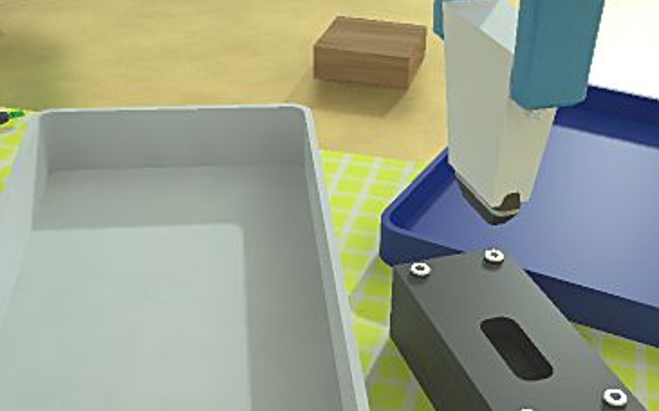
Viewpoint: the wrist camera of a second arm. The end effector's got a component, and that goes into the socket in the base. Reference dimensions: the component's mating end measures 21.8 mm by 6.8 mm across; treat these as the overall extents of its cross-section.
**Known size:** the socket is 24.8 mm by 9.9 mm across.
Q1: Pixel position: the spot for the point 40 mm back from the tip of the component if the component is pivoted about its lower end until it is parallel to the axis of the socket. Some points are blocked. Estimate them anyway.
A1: [503, 37]

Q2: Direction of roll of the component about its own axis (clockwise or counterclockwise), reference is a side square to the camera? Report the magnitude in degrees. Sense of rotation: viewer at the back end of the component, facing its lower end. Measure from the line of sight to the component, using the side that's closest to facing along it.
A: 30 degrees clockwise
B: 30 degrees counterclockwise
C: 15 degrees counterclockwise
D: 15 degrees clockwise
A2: B

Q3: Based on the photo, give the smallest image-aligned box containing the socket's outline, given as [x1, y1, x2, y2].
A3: [474, 314, 559, 384]

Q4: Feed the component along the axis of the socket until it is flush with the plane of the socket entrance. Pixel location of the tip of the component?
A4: [470, 332]

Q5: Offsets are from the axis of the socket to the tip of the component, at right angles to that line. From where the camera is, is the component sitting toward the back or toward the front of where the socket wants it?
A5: back

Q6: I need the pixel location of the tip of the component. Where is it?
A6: [484, 208]

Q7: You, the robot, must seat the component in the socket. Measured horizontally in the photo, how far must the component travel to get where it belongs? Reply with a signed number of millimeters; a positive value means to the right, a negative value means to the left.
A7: +11.3 mm

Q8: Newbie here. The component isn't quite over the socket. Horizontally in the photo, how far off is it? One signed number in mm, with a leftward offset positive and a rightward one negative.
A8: +11.3 mm

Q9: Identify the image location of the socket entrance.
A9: [515, 347]

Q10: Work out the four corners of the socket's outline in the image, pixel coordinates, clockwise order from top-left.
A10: [474, 321], [510, 314], [559, 375], [521, 384]

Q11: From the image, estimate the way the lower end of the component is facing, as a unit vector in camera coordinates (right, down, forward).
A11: [-0.04, 0.84, 0.53]

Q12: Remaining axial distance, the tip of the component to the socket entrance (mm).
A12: 35.1 mm

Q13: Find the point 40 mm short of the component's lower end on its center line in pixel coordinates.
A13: [503, 37]
